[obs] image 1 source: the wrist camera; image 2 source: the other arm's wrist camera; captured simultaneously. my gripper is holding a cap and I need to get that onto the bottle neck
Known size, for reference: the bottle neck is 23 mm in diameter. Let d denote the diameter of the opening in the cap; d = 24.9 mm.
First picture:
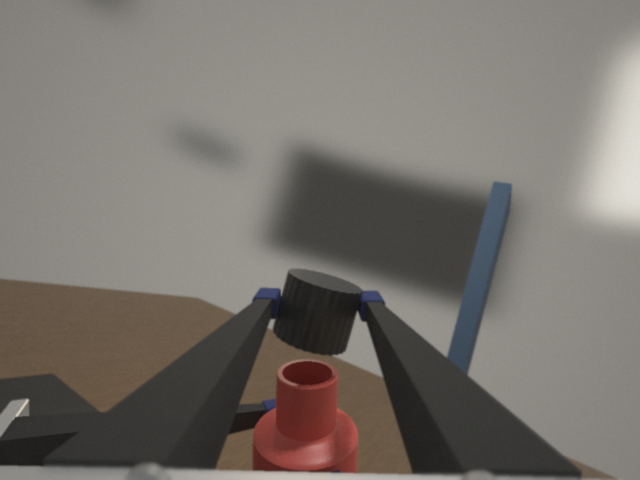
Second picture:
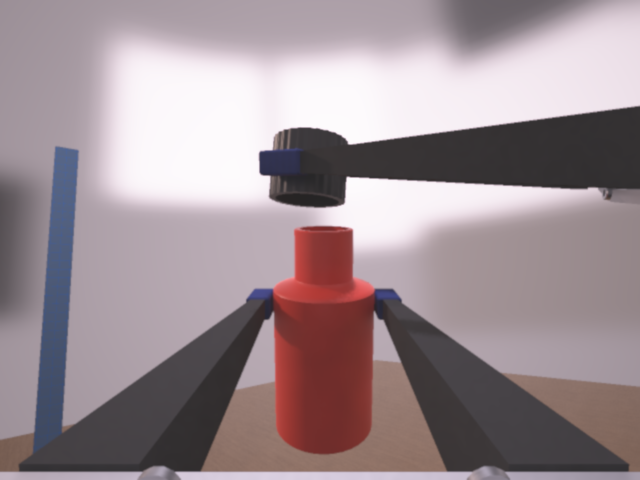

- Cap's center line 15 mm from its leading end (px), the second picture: (309, 163)
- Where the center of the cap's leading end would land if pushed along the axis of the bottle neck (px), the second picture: (307, 227)
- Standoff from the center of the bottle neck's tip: 11 mm
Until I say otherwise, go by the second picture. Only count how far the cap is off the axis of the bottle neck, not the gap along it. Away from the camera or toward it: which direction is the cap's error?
Away from the camera.
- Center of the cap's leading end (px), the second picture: (307, 200)
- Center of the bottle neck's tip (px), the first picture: (307, 372)
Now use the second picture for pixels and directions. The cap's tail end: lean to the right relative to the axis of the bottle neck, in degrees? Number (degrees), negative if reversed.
4.1
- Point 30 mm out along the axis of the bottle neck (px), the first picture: (309, 293)
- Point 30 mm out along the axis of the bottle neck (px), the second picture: (323, 148)
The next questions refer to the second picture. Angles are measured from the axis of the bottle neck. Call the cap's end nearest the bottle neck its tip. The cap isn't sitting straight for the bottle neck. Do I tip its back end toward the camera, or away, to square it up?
Toward
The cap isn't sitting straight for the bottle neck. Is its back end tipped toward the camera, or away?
Away
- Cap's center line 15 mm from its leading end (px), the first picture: (319, 301)
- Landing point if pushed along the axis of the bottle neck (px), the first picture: (308, 363)
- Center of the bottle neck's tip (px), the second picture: (323, 228)
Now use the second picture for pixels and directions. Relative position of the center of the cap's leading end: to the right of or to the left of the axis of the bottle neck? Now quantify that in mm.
6 mm left
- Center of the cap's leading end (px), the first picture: (309, 337)
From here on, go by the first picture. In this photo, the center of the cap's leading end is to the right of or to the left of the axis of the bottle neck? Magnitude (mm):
1 mm right
